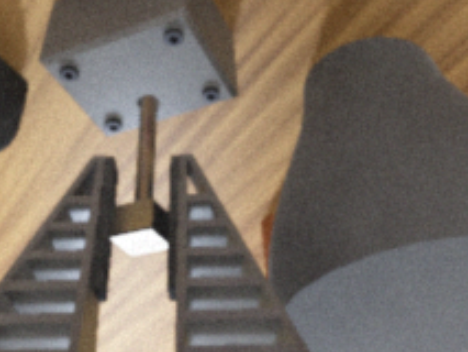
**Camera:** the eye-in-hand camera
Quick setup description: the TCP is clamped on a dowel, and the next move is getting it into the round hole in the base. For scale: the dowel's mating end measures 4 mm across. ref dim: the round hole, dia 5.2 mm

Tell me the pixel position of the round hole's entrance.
(148, 103)

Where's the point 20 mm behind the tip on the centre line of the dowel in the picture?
(145, 174)

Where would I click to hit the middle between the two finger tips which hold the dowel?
(144, 163)

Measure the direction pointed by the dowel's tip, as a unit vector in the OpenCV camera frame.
[-0.02, -0.73, 0.68]

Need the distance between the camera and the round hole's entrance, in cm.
15.2 cm

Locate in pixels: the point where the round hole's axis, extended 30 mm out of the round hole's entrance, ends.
(141, 207)

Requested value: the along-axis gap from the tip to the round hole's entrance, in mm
7.9

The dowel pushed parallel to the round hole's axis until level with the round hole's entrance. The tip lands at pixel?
(151, 73)

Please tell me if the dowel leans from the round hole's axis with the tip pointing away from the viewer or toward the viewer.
toward

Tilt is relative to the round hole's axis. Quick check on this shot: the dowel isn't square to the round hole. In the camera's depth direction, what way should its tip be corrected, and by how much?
Away from the camera, 5.3°

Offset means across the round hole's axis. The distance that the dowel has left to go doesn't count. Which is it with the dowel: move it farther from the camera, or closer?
Move it farther from the camera, 10.9 mm.

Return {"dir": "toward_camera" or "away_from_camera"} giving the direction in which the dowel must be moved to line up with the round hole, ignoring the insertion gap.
{"dir": "away_from_camera"}
